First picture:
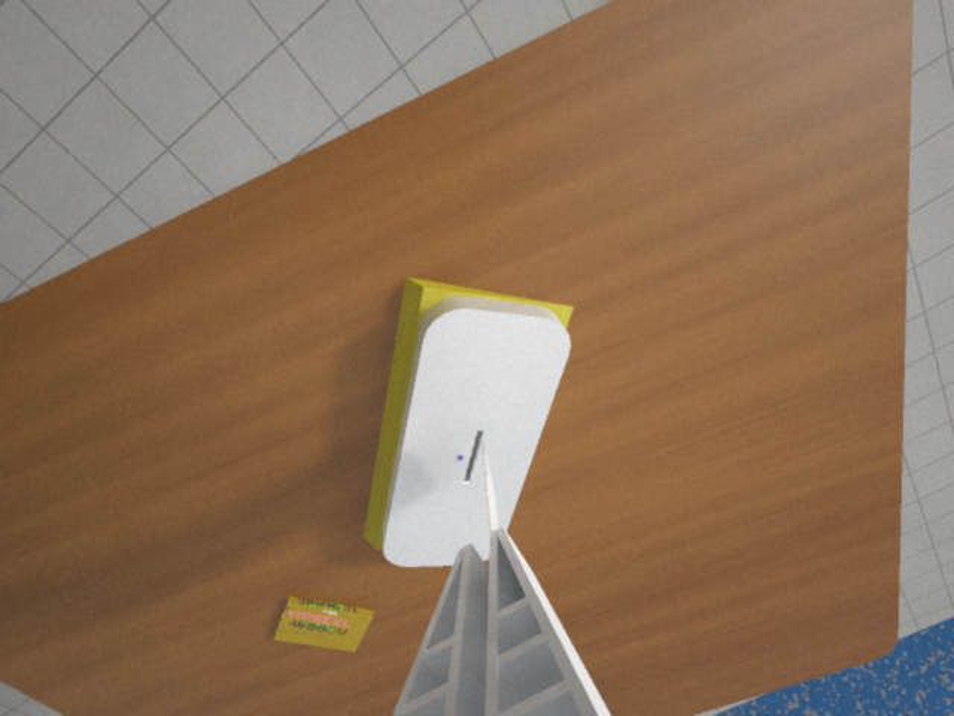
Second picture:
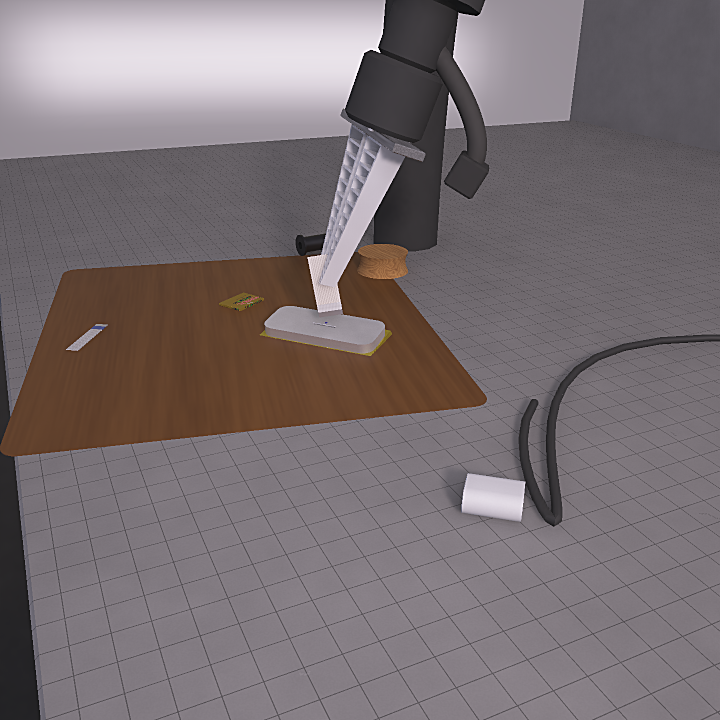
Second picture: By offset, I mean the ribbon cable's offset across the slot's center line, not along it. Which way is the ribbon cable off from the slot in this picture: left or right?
right
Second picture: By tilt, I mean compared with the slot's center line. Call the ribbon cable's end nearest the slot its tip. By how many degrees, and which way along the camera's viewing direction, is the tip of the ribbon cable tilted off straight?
10° toward the camera
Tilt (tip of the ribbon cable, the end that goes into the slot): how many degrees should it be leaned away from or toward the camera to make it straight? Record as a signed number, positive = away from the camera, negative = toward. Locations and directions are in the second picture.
10°
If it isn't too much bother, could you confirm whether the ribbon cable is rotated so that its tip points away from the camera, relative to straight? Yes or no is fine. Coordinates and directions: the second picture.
No
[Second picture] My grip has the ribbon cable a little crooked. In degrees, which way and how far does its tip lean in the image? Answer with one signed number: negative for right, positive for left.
-7°
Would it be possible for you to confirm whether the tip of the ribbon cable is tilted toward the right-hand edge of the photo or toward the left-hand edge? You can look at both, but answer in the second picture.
It is tilted toward the right-hand edge.
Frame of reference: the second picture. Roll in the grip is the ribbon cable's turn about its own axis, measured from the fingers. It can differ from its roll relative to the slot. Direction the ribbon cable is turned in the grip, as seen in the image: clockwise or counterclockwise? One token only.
clockwise
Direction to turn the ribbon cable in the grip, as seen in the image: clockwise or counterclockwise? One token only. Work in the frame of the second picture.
counterclockwise
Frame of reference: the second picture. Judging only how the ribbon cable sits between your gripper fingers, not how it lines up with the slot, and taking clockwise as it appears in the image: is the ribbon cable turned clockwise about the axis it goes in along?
Yes
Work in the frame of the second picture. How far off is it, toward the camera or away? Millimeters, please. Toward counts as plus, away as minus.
+3.5 mm
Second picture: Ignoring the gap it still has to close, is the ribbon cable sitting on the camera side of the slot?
Yes
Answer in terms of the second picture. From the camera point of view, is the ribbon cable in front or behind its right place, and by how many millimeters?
In front, 3.5 mm
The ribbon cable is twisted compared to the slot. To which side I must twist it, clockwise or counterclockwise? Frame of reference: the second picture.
Clockwise
